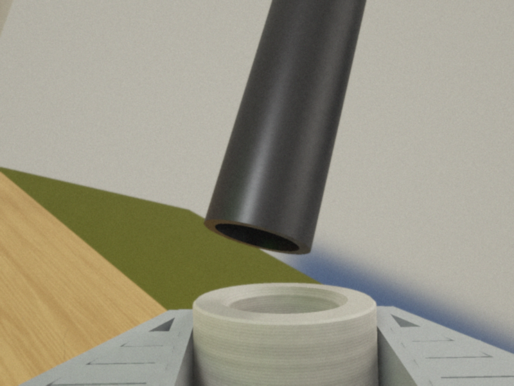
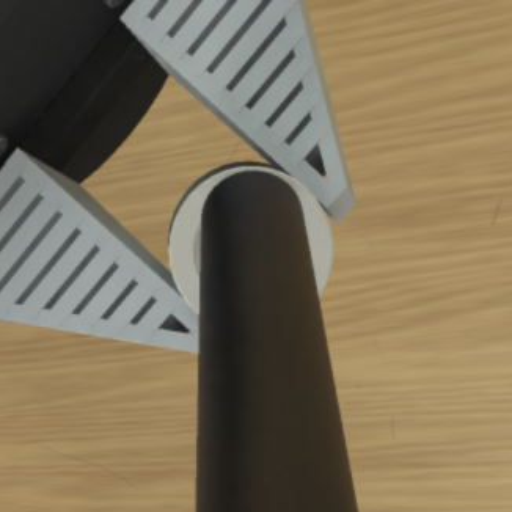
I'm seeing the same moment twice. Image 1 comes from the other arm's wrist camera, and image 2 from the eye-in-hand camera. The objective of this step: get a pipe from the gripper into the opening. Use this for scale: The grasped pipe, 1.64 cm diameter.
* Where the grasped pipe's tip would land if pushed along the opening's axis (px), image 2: (250, 218)
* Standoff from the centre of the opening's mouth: 9.7 mm
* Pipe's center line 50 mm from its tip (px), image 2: (266, 388)

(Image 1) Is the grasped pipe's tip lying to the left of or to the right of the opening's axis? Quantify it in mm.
Left, 3.9 mm
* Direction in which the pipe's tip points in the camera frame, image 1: [-0.25, 0.92, -0.29]
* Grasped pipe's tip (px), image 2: (252, 220)
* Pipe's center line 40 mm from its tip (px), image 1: (313, 22)
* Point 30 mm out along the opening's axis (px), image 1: (280, 108)

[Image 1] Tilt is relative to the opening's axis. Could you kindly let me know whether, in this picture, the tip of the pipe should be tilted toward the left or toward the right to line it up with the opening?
The tip should be tilted toward the right.
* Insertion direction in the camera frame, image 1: [0.01, 1.00, -0.04]
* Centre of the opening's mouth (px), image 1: (283, 298)
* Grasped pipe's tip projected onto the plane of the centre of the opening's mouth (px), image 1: (257, 303)
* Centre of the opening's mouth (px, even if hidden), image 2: (251, 252)

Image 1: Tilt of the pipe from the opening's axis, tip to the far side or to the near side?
Near side

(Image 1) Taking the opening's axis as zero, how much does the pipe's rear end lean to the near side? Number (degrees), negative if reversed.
-15.6
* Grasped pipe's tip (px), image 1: (256, 238)

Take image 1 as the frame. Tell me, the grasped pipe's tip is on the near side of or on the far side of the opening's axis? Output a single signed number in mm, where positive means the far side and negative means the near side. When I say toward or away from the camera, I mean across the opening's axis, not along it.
-3.9

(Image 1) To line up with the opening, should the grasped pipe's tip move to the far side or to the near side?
Far side
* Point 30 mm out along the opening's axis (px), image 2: (256, 264)
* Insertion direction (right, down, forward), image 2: [-0.01, -0.27, 0.96]
